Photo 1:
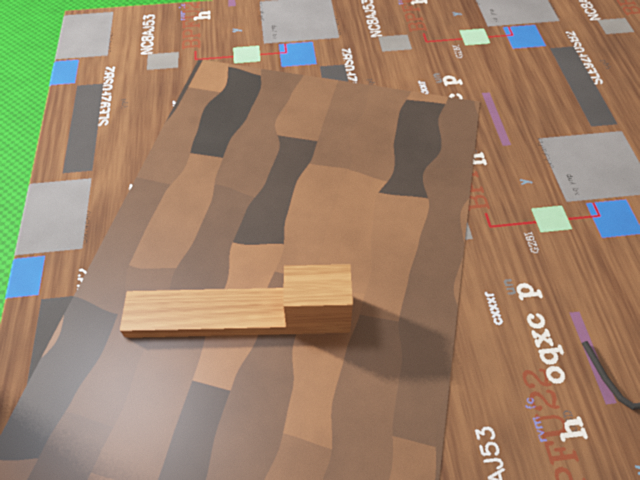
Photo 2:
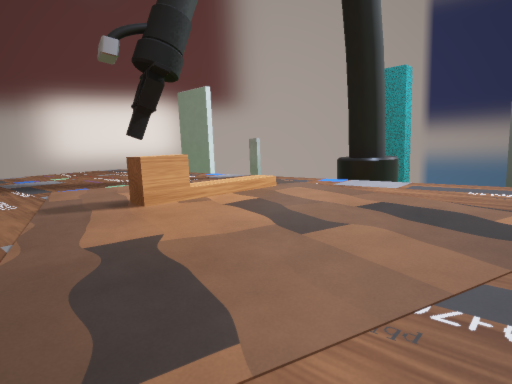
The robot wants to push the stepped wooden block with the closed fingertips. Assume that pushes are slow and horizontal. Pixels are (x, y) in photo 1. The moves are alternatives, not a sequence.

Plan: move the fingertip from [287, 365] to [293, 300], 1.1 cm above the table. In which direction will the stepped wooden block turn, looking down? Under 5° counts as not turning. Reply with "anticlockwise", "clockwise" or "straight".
anticlockwise

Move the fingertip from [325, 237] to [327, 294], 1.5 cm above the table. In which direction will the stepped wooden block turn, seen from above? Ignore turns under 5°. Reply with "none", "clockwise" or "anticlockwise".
clockwise

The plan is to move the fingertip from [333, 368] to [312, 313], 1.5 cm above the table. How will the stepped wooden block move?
It slides, and turns counterclockwise by about 15° (seen from above).

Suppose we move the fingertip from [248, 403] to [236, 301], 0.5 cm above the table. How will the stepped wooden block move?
It slides, and turns clockwise by about 30° (seen from above).

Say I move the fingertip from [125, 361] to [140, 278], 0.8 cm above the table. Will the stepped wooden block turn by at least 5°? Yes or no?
Yes

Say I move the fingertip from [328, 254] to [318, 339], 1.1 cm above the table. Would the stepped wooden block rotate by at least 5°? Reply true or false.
true

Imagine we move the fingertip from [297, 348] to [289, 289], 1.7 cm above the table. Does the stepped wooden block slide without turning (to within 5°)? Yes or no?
No

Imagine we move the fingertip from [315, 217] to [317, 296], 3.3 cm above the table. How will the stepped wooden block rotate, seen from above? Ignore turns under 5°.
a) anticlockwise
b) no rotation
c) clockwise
c

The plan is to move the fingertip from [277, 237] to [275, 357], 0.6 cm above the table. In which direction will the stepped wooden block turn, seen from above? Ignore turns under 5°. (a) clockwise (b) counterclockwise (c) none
a

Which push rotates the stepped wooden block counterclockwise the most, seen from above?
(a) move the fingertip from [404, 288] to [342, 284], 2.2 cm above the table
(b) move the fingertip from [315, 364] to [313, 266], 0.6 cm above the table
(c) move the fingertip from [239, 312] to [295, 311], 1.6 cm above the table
(b)
